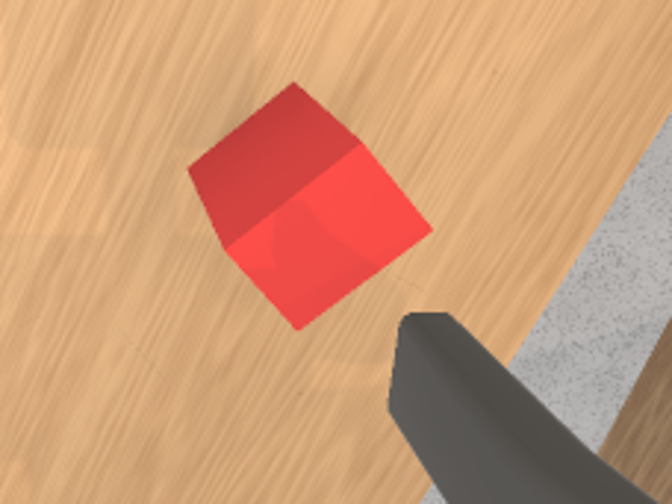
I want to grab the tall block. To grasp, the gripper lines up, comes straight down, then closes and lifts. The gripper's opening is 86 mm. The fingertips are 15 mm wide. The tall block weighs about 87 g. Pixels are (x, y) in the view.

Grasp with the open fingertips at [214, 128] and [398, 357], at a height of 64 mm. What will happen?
It's held firmly, and lifts cleanly.
